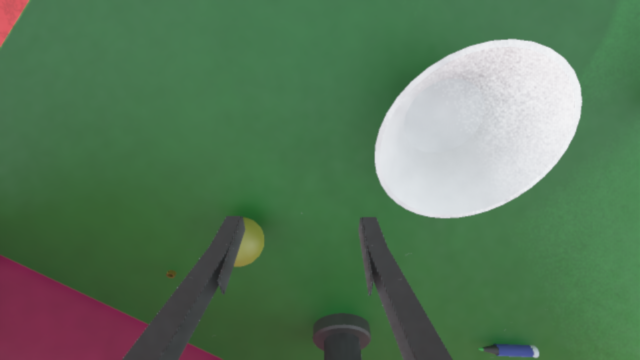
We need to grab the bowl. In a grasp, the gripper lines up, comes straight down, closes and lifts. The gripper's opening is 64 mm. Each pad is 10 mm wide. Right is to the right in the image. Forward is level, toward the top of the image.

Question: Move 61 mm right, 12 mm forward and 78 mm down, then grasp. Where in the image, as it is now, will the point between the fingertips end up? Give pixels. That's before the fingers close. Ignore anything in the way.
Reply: [385, 140]

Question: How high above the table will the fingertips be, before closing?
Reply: 27 mm

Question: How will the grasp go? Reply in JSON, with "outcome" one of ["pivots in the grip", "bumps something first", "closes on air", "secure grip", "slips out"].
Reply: {"outcome": "pivots in the grip"}

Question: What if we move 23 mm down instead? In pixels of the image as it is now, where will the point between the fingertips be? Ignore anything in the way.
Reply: [303, 197]

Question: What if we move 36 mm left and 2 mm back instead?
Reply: [237, 225]
